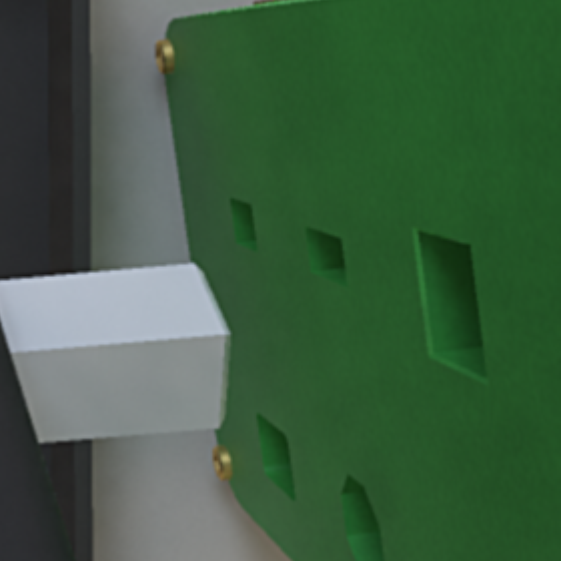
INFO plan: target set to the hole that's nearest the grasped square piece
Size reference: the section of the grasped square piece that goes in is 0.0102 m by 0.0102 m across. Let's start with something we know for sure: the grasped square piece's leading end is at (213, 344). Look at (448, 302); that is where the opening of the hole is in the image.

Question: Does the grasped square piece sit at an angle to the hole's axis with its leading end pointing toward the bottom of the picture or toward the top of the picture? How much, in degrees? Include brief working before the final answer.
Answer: Leading end at (213, 344)
10 mm back along its center line: (96, 354)
If it were straight, that would be at (97, 361)
The difference has a component of 7.1 px toward the top of the picture
At about 11.55 px/mm, that's 7.1 / 11.55 = 0.6 mm
Its tail end leans asin(0.6 / 10) = 3° that way, so its leading end points toward the bottom of the picture
So: Down, 3°
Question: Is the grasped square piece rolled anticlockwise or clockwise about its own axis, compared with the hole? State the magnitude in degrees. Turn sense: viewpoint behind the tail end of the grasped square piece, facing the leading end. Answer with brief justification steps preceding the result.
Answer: Across its leading end, its midline runs from (211, 383) to (216, 302)
Matched to the hole, that would run from (217, 394) to (209, 293)
So it's rolled about 27° clockwise
So: Clockwise, 27°
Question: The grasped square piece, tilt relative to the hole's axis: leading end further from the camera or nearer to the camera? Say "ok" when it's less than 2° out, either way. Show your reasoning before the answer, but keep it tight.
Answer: If it were straight, the grasped square piece would be seen about 77° from end-on
It's seen about 77° from end-on
Its tail end leans 77 - 77 = 0°
So: ok
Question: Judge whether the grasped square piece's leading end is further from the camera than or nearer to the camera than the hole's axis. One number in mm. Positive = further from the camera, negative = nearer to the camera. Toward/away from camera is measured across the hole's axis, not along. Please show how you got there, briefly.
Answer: Leading end at (213, 344), hole at (448, 302)
Gap along the axis ≈ 21.6 mm
Pushed straight in, it lands at (469, 306)
Its miss has a component of 20.1 px nearer to the camera
Scale that way ≈ 4.55 px/mm
Offset = 20.1 / 4.55 = 4.4 mm
So: -4.4
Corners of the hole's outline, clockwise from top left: (413, 231), (468, 246), (485, 380), (429, 353)
